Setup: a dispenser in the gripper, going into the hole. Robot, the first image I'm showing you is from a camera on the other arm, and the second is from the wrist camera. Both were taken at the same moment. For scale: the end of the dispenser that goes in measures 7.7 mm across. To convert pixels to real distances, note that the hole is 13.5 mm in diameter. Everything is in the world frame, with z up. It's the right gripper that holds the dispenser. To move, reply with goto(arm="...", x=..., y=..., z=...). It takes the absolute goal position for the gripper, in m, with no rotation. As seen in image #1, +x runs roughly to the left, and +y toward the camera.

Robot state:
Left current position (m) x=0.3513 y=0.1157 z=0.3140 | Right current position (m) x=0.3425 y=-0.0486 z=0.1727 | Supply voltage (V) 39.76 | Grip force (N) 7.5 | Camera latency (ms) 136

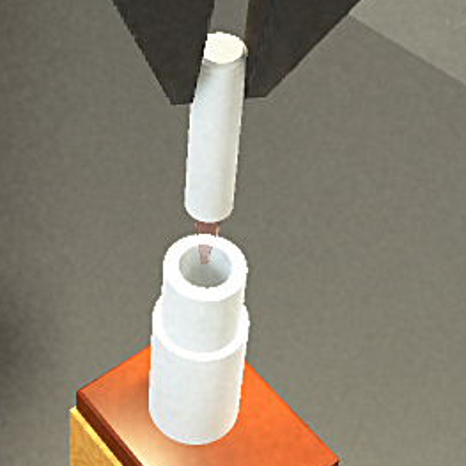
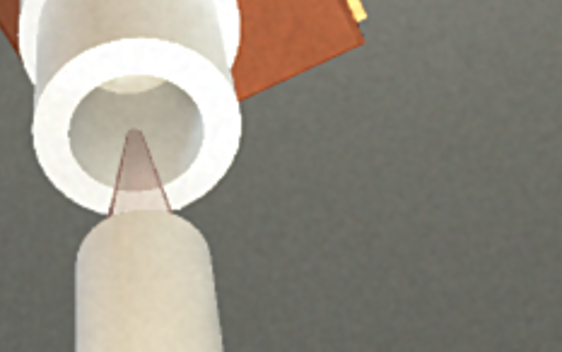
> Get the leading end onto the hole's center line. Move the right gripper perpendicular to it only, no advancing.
goto(arm="right", x=0.3422, y=-0.0482, z=0.1727)

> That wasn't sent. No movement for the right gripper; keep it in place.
goto(arm="right", x=0.3425, y=-0.0486, z=0.1727)
